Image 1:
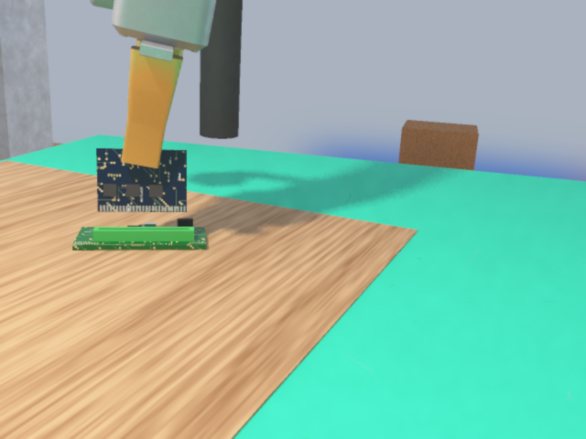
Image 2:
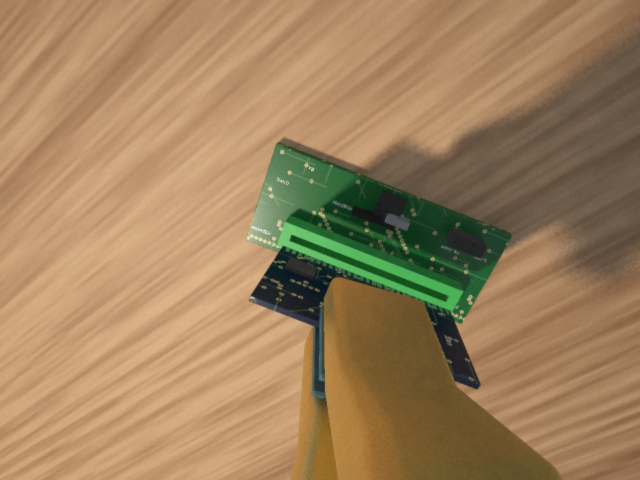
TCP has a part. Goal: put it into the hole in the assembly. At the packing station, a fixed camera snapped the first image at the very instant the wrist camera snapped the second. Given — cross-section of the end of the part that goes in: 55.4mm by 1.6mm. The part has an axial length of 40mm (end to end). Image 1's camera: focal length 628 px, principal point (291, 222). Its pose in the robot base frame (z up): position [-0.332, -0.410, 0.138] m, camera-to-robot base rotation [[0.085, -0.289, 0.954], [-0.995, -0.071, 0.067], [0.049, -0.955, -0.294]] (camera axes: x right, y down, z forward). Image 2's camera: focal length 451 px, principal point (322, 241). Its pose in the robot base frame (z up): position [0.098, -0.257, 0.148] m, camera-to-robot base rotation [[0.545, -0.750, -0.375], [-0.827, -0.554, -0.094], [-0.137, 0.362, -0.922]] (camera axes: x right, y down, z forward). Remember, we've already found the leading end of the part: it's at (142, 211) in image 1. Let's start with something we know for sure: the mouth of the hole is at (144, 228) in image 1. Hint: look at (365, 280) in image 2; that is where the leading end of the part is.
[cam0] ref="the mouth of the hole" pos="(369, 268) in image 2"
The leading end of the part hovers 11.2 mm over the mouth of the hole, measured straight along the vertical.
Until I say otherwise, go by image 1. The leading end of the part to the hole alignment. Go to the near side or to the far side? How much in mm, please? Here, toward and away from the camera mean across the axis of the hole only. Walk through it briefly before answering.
Image 1: leading end at (142, 211), hole at (144, 228)
Image 2: leading end at (365, 280), hole at (369, 268)
Let g be the gap along the axis, d the offset away from image 1's camera, and s the offset to the right in image 1
s ≈ -0.9 mm
In image 1 it looks 10.9 mm out along the axis: 0.95 g + 0.31 d = 10.9
In image 2 it looks 3.7 mm out along the axis: 0.42 g - 0.89 d + 0.2 s = 3.7
Solving: g = 11.2 mm, d = 0.9 mm
Answer: Near side, 0.9 mm
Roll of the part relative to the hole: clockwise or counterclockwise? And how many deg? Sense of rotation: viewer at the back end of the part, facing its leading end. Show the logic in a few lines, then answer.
Across its leading end, its midline runs from (99, 211) to (185, 212)
Matched to the hole, that would run from (99, 211) to (185, 212)
So it's rolled about 0°
Answer: 0 degrees
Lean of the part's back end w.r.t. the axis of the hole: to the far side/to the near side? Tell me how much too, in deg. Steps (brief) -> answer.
If it were straight, the part would be seen about 74° from end-on
It's seen about 80° from end-on
Its back end leans 80 - 74 = 6° to the far side, so its leading end points to the near side
Answer: Far side, 6 degrees
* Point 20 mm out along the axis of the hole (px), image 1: (143, 198)
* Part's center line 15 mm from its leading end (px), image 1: (142, 188)
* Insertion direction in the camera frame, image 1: [-0.05, 0.95, 0.29]
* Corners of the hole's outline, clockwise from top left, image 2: (291, 234), (449, 296), (446, 302), (289, 240)
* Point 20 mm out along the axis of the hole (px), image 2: (366, 297)
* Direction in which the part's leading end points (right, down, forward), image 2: [0.10, -0.27, 0.96]
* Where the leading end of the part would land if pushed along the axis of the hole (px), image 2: (367, 265)
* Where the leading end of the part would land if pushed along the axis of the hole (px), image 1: (143, 228)
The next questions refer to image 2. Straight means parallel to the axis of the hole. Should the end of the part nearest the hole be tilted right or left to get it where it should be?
right
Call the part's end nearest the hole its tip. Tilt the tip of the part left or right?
Right
